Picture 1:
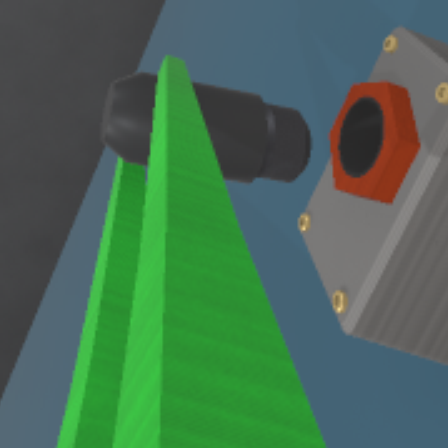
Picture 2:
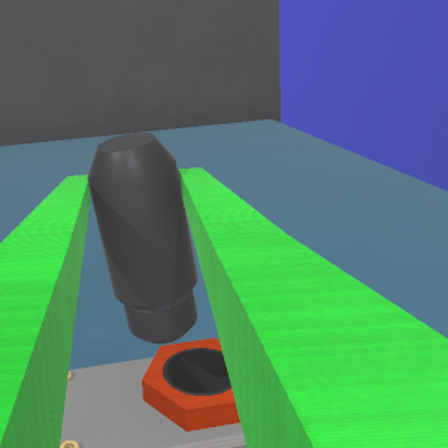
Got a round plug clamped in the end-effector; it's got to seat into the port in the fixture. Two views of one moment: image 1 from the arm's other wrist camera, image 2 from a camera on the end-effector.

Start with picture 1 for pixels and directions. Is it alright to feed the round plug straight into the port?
Not yet. Tilt the round plug's rear end 8° up in the image, pivoting on its tip. Move the round plug 8 mm up in the image and 5 mm towards the camera. Then push it straight in.
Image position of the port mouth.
(360, 136)
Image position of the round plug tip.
(300, 146)
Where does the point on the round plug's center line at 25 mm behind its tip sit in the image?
(211, 130)
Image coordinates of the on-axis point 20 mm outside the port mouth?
(292, 112)
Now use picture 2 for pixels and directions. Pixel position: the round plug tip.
(164, 328)
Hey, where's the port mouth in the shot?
(201, 370)
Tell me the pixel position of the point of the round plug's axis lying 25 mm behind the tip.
(147, 244)
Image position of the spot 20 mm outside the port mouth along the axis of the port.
(198, 303)
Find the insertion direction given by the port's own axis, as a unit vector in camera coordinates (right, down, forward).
[0.07, 0.98, 0.19]
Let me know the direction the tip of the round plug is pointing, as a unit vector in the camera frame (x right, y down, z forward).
[0.20, 0.95, 0.23]
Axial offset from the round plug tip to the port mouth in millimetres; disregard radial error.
13 mm
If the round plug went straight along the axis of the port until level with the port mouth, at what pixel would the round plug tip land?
(167, 371)
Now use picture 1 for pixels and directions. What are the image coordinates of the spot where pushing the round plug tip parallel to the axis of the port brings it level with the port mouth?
(343, 161)
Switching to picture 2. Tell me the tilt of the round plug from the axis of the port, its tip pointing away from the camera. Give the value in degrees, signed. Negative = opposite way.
+3
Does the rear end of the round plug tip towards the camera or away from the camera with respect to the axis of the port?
Towards
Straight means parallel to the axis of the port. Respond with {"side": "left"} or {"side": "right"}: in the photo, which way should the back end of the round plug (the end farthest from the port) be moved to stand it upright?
{"side": "right"}
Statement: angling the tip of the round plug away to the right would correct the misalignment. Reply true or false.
false
